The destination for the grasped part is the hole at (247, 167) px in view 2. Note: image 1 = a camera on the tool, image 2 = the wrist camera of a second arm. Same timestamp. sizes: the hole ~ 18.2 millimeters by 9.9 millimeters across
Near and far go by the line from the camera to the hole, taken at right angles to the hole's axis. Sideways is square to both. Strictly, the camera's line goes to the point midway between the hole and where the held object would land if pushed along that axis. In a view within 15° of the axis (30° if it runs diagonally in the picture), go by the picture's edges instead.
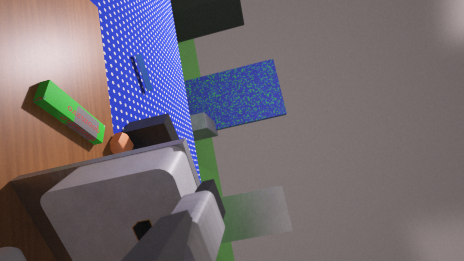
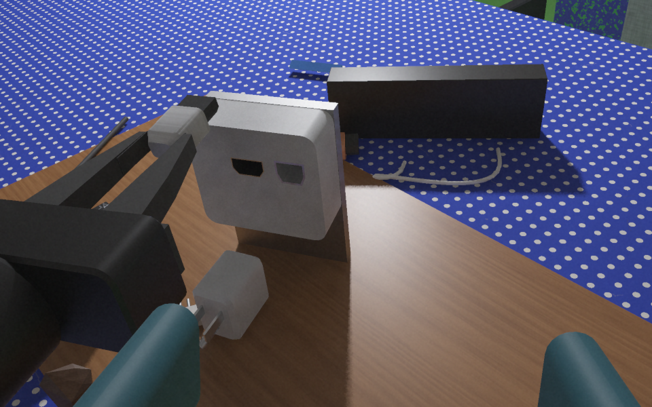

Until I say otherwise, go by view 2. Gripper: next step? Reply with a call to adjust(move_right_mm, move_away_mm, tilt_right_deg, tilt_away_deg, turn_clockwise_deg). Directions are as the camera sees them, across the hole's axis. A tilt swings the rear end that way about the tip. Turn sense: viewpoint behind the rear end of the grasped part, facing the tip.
adjust(39.0, 17.6, -1, -8, 4)
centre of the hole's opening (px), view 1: (146, 235)
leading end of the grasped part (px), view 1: (210, 197)
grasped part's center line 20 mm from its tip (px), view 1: (198, 223)
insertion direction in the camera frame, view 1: [0.03, -0.33, 0.94]
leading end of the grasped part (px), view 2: (204, 103)
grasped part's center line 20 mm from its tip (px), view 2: (183, 126)
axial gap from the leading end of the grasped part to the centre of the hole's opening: 2.3 mm
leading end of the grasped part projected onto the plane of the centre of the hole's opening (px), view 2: (206, 101)
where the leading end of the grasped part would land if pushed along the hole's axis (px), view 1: (211, 194)
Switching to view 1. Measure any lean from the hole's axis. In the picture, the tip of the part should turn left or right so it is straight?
left
